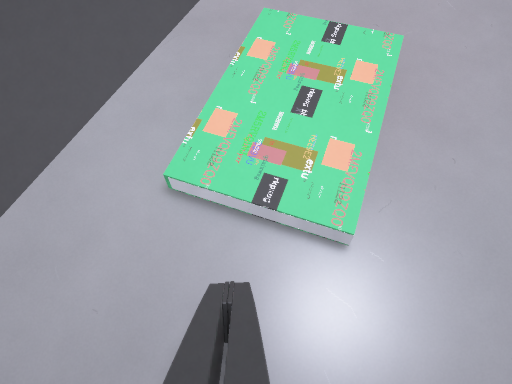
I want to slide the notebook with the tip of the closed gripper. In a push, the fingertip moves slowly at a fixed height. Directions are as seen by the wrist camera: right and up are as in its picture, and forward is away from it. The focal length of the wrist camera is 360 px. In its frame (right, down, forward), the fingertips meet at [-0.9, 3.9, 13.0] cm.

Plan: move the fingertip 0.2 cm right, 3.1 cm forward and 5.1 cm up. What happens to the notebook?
It slides, and turns clockwise by about 5° (seen from above).

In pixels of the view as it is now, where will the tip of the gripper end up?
[240, 165]
